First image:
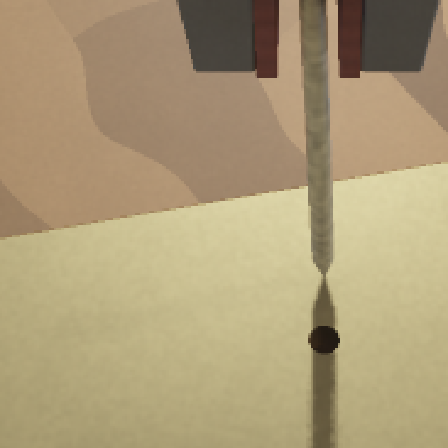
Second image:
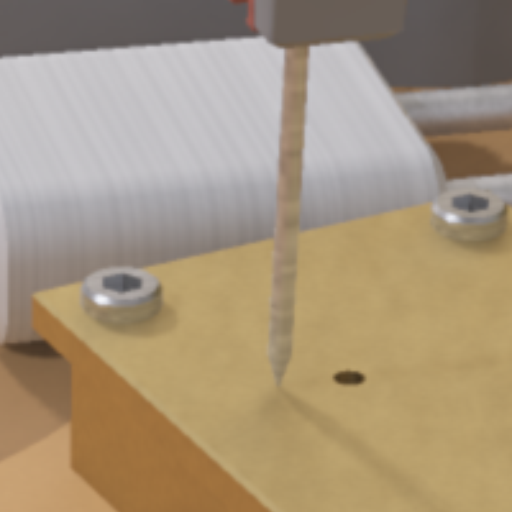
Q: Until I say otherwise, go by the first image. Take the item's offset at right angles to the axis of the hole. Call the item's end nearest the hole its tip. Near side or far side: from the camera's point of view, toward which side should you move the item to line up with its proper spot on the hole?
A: Near side
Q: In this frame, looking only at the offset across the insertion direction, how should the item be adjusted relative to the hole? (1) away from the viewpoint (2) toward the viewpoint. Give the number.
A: 2
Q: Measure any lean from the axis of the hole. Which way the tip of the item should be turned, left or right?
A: It should be turned to the left.
